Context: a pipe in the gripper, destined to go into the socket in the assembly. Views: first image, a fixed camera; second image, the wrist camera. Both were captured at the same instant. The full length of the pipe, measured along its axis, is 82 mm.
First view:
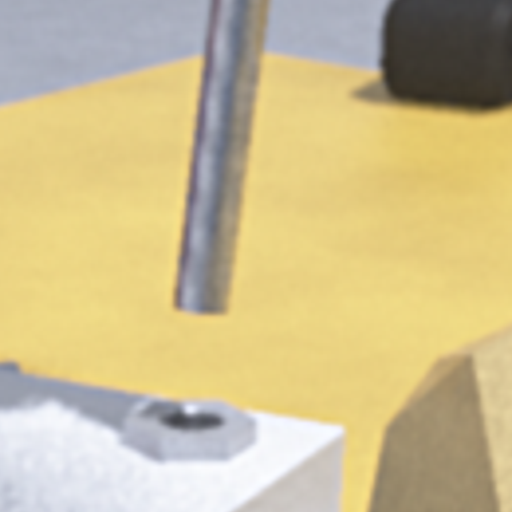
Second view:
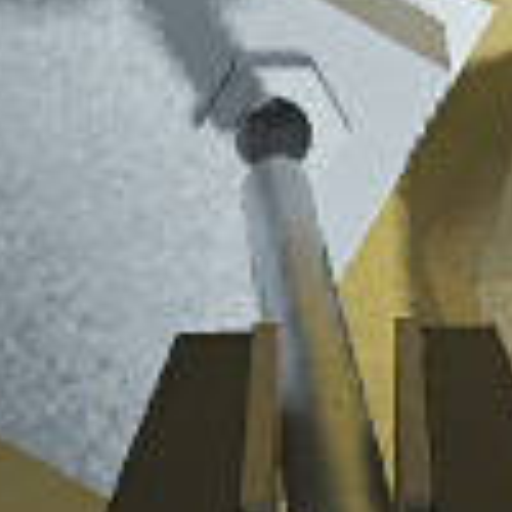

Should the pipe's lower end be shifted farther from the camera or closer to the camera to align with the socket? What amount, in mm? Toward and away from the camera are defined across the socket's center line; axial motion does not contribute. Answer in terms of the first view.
0.9 mm closer
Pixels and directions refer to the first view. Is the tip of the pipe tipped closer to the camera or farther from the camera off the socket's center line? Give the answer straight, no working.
Closer
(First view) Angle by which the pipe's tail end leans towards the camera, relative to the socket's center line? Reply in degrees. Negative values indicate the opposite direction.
-7.4
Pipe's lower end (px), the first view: x=200, y=309
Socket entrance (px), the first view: x=191, y=419
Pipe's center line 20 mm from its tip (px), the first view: x=218, y=166
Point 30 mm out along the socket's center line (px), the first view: x=197, y=213
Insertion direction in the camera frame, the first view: [0.04, 0.91, 0.42]
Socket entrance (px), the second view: x=272, y=135
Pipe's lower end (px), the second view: x=275, y=193
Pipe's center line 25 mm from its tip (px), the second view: x=294, y=284
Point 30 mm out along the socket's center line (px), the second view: x=262, y=266
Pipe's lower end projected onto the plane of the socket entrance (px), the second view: x=279, y=129
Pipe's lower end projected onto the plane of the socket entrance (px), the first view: x=197, y=417
